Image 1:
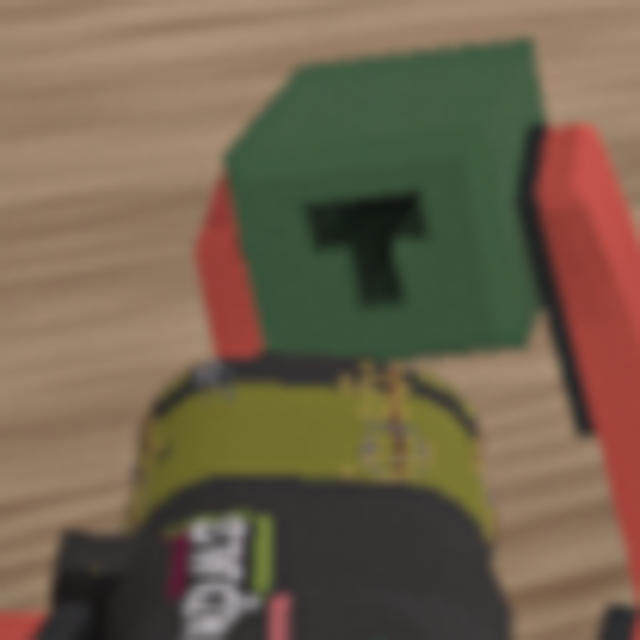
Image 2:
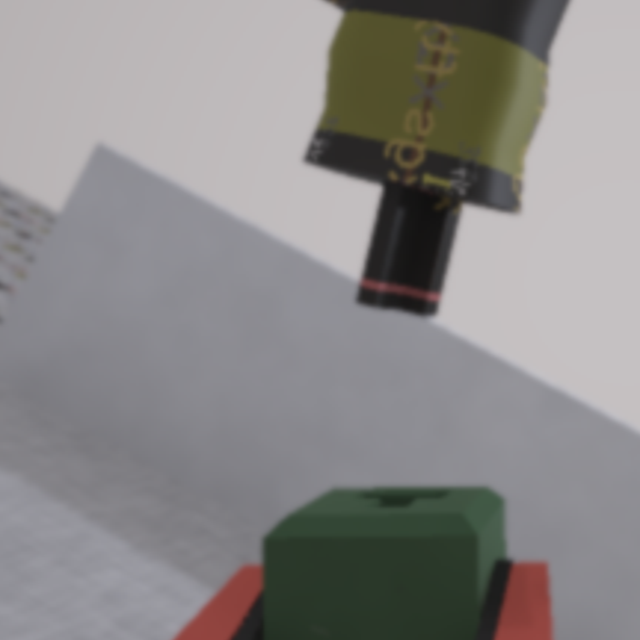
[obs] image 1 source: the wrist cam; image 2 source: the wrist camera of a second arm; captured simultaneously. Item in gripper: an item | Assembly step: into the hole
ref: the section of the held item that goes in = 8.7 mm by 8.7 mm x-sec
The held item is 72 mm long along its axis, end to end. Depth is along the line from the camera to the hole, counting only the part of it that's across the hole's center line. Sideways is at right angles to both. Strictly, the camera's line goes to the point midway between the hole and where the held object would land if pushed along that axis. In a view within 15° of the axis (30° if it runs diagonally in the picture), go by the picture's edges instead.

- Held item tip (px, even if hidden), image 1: (309, 405)
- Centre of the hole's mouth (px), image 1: (371, 254)
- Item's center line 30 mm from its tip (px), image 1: (308, 600)
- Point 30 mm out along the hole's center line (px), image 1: (279, 410)
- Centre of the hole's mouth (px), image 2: (397, 498)
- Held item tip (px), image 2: (385, 308)
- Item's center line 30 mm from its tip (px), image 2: (445, 53)
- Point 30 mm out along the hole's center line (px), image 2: (394, 242)
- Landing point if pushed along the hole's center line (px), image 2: (387, 503)
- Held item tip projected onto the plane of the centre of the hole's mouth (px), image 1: (374, 290)
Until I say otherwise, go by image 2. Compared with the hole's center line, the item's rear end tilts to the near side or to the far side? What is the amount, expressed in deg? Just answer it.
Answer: Near side, 4 deg
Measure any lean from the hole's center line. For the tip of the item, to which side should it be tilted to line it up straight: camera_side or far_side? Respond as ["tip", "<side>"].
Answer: ["tip", "camera_side"]
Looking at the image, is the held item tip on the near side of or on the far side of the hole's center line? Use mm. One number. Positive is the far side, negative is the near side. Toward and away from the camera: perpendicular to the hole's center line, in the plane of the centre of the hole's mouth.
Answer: -3.1
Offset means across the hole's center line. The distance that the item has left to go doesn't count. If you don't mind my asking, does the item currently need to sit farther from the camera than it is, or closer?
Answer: farther
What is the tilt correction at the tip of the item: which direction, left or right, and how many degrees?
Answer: Right, 14°
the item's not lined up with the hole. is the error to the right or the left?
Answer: to the left
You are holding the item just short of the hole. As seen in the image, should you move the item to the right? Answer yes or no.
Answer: Yes
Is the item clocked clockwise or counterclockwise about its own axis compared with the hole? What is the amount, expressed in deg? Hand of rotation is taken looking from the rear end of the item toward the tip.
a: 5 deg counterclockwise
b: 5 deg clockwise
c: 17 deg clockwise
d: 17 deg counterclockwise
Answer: c
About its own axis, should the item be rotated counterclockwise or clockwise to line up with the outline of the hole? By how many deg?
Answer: Counterclockwise, 17 deg
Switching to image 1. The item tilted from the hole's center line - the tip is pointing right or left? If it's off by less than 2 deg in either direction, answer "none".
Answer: Left
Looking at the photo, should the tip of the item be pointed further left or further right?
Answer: It should be pointed further right.
